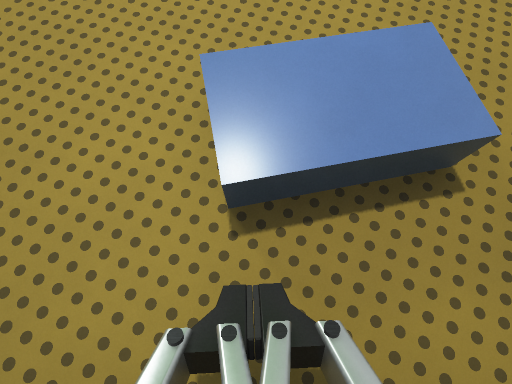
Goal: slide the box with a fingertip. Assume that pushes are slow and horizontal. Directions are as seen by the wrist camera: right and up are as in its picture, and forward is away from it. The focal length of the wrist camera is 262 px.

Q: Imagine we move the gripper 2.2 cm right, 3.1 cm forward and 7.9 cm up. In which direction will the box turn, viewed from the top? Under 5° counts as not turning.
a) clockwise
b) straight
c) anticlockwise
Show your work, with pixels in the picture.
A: The push goes from (252, 295) to (299, 103).
In the picture, it goes mostly up.
The center of mass is at (331, 113). Projected to the push's height, it's at (338, 98).
The push's line passes left of the center of mass.
Pushing up, left of the center of mass, turns it clockwise.
Answer: a

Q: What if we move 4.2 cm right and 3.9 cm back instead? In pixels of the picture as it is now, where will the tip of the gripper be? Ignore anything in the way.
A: (451, 368)

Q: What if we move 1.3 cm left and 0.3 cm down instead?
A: (215, 303)

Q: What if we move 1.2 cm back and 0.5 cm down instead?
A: (252, 325)

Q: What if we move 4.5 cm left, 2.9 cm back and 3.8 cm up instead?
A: (70, 189)
